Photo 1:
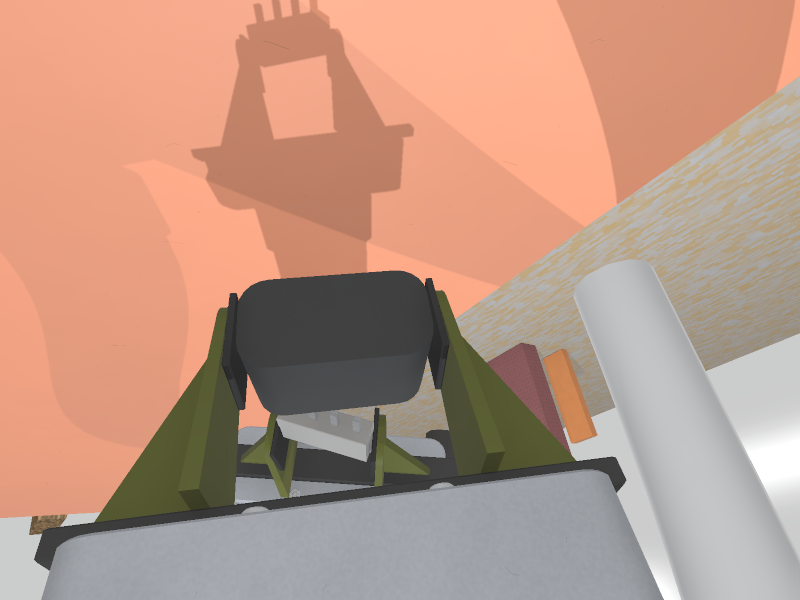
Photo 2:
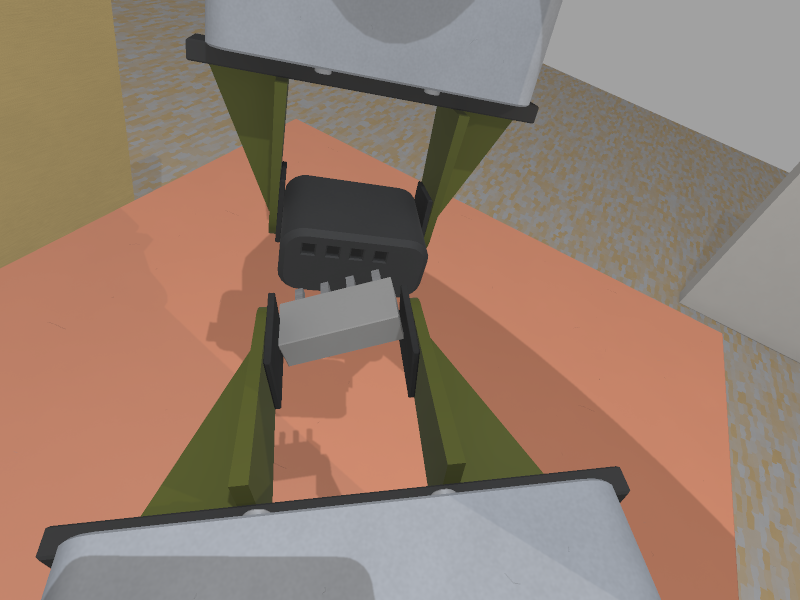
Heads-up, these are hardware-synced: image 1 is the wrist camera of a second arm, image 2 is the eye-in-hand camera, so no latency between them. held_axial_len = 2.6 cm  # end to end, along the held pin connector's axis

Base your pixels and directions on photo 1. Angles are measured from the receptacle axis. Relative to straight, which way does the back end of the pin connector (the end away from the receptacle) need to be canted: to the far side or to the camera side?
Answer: Far side
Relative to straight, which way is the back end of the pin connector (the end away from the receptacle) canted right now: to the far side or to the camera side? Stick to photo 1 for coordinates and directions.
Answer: Camera side
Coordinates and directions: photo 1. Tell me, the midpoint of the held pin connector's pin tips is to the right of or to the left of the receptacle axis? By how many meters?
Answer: Left, 0.0028 m
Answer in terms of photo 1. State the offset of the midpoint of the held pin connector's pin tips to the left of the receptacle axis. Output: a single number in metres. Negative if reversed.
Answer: +0.0028
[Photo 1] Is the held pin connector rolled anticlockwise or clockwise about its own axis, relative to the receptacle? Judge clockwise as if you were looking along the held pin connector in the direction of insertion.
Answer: Anticlockwise
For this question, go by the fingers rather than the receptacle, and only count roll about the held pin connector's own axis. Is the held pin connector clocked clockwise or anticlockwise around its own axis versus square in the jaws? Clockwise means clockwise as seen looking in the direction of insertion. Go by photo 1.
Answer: Anticlockwise
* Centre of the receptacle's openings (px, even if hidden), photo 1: (328, 391)
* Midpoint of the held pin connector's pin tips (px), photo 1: (323, 409)
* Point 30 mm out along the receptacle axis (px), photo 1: (333, 423)
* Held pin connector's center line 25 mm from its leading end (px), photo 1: (328, 437)
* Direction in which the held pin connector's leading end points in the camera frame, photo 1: [0.04, -0.59, -0.80]
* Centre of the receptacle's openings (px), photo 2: (345, 253)
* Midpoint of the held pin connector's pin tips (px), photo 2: (337, 282)
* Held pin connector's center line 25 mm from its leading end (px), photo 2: (342, 339)
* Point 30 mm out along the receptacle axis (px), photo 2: (348, 318)
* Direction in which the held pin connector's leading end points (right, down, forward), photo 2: [-0.14, -0.64, 0.75]
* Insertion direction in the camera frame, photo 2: [-0.11, -0.69, 0.72]
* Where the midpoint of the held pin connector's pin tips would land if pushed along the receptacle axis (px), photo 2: (336, 252)
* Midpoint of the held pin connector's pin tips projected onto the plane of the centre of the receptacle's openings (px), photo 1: (320, 392)
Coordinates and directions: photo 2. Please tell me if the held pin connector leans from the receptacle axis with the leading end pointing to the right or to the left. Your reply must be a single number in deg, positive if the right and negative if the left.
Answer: -1
